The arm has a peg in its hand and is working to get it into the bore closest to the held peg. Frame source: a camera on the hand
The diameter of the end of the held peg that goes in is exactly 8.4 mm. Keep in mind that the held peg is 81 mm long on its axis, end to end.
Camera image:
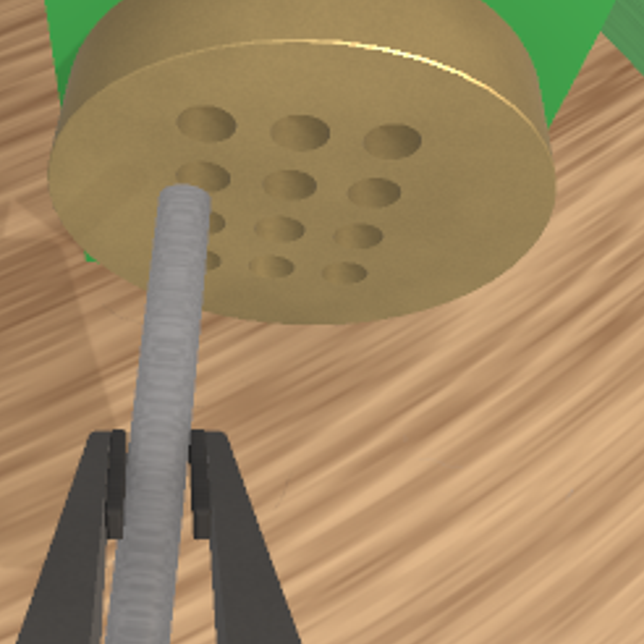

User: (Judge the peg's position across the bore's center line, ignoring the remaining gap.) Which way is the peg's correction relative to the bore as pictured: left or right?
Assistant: Right

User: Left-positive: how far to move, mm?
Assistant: -2 mm
